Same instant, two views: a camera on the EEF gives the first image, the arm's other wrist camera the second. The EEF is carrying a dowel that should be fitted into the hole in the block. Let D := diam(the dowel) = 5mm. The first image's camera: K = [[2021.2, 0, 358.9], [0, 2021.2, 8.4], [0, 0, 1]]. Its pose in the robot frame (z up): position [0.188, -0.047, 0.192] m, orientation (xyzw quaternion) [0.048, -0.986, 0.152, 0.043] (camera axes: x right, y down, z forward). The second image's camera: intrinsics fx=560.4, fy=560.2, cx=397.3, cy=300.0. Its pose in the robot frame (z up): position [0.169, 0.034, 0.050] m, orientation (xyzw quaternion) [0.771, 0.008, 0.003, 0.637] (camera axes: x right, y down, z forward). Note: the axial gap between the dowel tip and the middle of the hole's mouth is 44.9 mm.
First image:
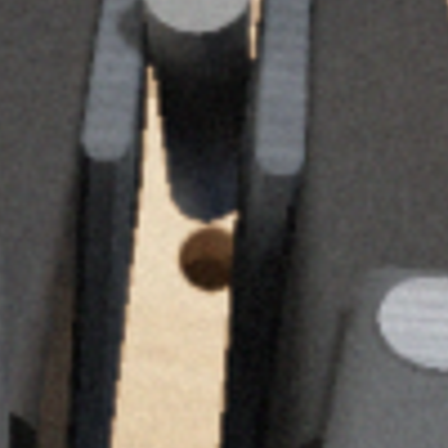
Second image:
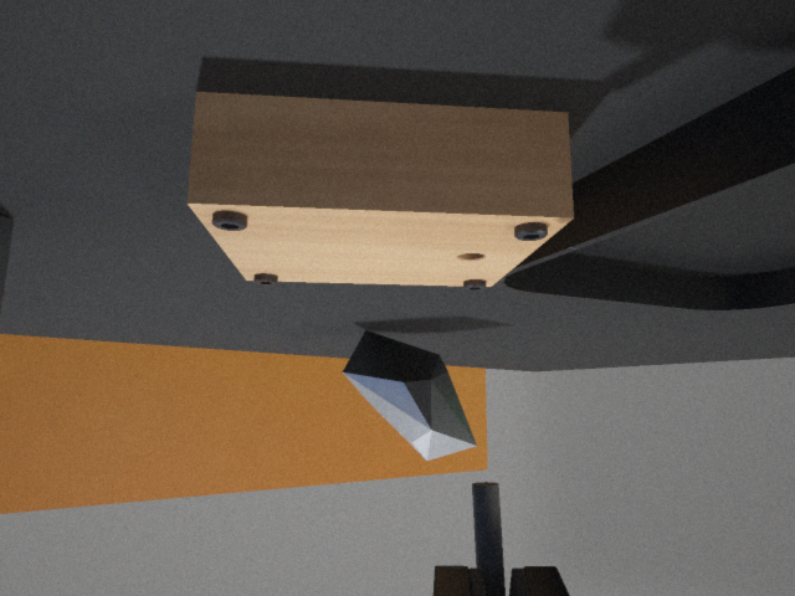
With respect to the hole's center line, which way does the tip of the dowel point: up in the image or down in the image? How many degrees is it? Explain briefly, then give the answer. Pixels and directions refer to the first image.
Tip at [206, 185]
30 mm back along its center line: [200, 56]
If it were straight, that would be at [223, 59]
The difference has a component of 1.9 px up in the image
At about 19.07 px/mm, that's 1.9 / 19.07 = 0.1 mm
Its tail end leans asin(0.1 / 30) = 0° that way
Answer: 0°
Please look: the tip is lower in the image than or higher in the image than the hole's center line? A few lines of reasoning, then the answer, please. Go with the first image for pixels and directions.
Tip at [206, 185], hole at [212, 259]
Gap along the axis ≈ 44.9 mm
Pushed straight in, it lands at [191, 296]
Its miss has a component of 37.6 px down in the image
Scale that way ≈ 11.57 px/mm
Offset = 37.6 / 11.57 = 3.2 mm
Answer: Lower
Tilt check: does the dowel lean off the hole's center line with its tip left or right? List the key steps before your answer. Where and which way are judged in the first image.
Tip at [206, 185]
30 mm back along its center line: [200, 56]
If it were straight, that would be at [223, 59]
The difference has a component of 22.3 px left
At about 19.85 px/mm, that's 22.3 / 19.85 = 1.1 mm
Its tail end leans asin(1.1 / 30) = 2° that way, so its tip points right
Answer: Right
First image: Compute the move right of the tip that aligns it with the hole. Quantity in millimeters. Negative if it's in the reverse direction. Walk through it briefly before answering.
Tip at [206, 185], hole at [212, 259]
Gap along the axis ≈ 44.9 mm
Pushed straight in, it lands at [191, 296]
Its miss has a component of 19.2 px left
Scale that way ≈ 11.66 px/mm
Offset = 19.2 / 11.66 = 1.6 mm
Answer: 1.6
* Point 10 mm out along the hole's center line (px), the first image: [215, 237]
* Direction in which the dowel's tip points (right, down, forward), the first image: [-0.06, 0.30, 0.95]
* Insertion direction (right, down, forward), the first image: [-0.10, 0.30, 0.95]
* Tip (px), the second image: [485, 483]
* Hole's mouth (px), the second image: [471, 257]
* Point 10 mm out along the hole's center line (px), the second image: [471, 304]
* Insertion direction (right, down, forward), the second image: [0.01, -0.98, 0.19]
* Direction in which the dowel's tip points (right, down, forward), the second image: [-0.03, -0.98, 0.19]
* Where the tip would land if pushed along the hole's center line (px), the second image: [480, 252]
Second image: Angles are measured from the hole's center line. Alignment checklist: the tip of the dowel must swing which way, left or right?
right
